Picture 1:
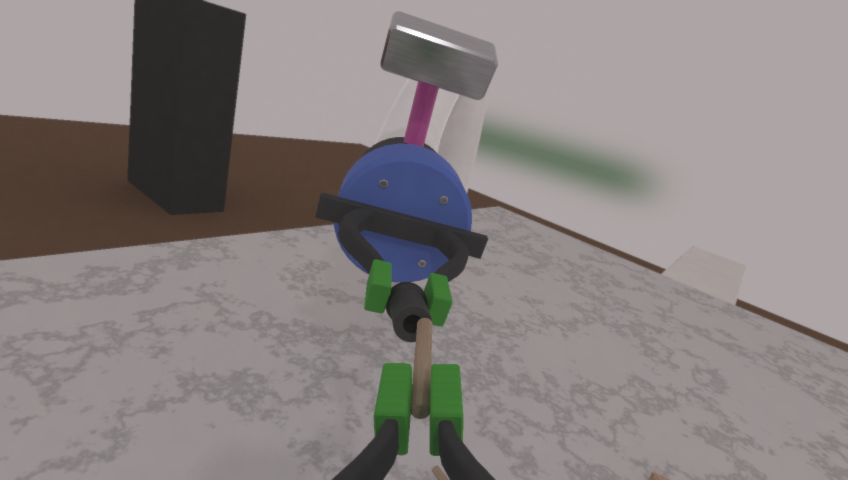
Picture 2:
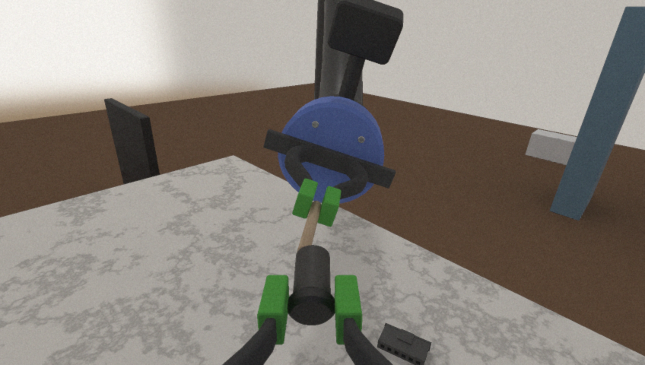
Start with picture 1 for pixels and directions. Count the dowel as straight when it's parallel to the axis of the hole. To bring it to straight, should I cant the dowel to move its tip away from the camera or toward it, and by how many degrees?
Tip away from the camera, 7.2°
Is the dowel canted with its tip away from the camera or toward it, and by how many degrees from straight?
Tip toward the camera, 7.2°
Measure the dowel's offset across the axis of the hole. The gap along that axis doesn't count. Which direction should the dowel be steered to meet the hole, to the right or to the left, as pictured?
It should be steered to the left.
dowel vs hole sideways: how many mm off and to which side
4 mm, right
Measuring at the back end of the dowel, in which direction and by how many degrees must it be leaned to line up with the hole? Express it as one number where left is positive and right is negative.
-12.3°
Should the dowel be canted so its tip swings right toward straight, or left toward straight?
Left
